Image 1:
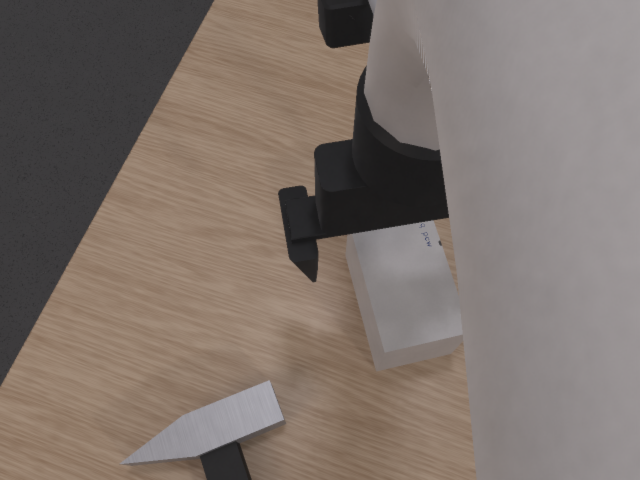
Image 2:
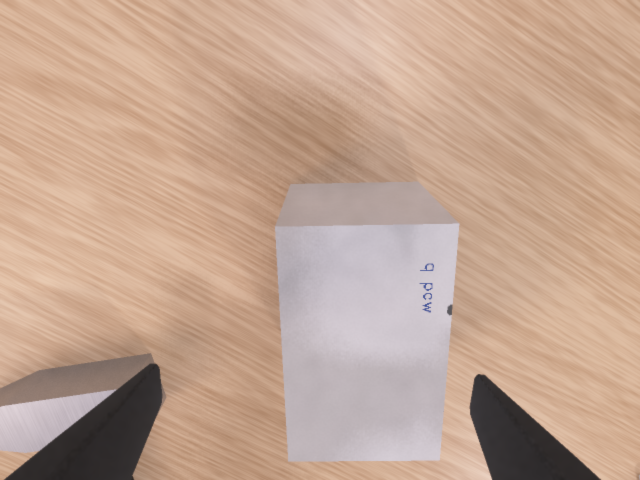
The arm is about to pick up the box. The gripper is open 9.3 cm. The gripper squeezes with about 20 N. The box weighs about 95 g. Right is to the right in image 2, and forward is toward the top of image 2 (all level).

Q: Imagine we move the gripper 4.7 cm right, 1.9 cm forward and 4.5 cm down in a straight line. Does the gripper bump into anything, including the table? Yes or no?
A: Yes
